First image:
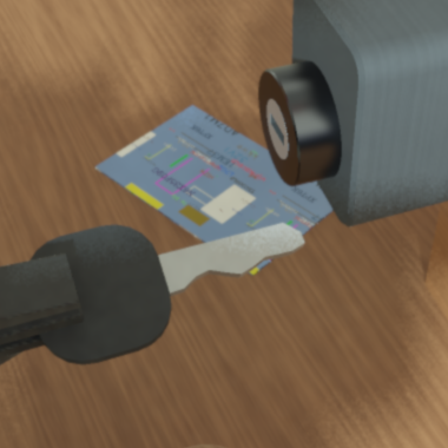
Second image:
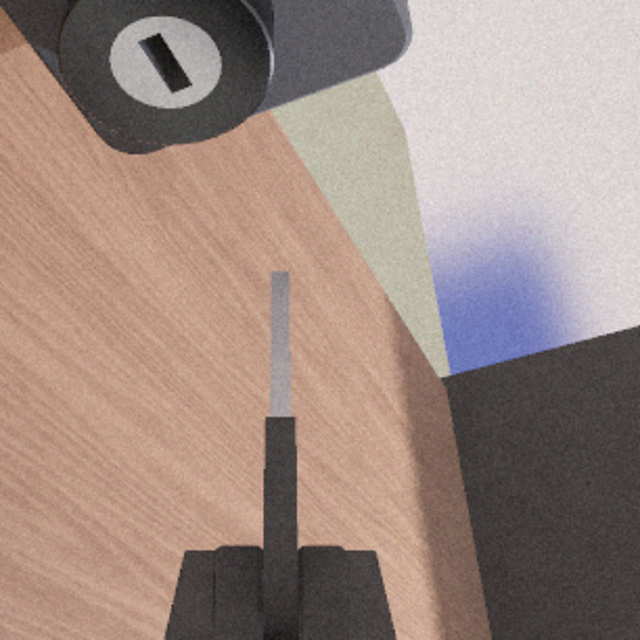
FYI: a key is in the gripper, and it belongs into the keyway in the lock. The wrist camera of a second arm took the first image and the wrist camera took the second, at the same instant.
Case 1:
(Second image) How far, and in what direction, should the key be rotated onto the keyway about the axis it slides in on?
24 degrees counterclockwise
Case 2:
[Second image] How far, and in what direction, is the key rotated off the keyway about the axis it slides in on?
24 degrees clockwise
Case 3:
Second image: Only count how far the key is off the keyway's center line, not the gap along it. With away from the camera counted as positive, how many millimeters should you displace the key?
-31 mm
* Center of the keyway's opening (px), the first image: (277, 129)
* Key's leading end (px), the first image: (301, 239)
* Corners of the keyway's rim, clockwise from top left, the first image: (270, 112), (284, 135), (284, 146), (270, 123)
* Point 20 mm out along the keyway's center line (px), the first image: (195, 147)
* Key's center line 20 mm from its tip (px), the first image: (210, 264)
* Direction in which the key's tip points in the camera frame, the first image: [0.93, -0.26, 0.26]
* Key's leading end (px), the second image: (280, 276)
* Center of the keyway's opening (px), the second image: (165, 63)
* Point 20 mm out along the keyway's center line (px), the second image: (153, 164)
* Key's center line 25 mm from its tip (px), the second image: (280, 417)
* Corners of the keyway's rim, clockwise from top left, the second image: (137, 41), (159, 32), (193, 85), (171, 93)
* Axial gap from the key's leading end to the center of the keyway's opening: 8 mm
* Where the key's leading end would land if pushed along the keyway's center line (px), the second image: (279, 239)
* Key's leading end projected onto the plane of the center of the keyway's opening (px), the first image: (335, 230)
